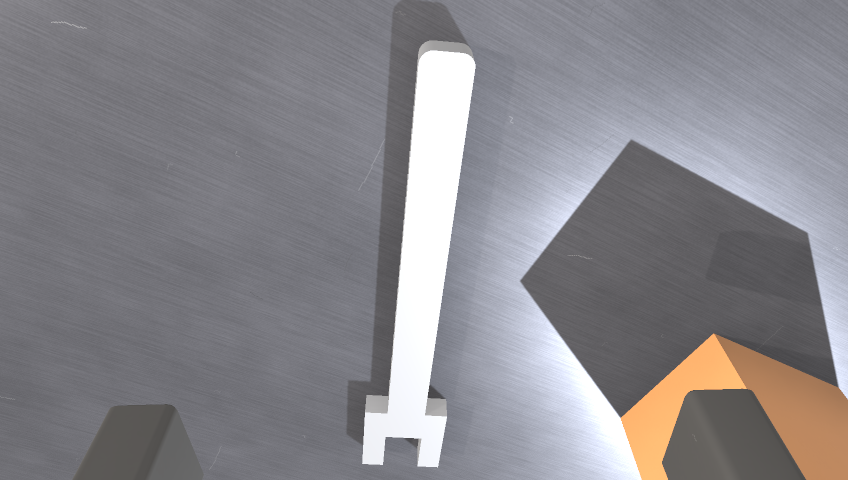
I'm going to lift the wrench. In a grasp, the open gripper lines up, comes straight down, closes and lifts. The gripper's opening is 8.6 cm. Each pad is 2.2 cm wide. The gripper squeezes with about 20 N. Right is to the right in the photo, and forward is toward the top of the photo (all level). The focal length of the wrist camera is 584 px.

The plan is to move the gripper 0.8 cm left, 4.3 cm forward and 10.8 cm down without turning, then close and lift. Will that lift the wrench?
No

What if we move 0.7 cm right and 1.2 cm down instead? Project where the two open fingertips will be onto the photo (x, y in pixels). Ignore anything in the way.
(248, 389) and (686, 377)

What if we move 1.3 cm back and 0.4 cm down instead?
(213, 464) and (648, 453)

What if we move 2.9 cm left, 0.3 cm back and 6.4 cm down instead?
(162, 248) and (478, 239)

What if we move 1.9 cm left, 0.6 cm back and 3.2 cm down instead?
(160, 340) and (533, 329)

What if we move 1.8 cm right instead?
(294, 439) and (773, 427)

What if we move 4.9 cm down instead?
(253, 272) and (600, 262)
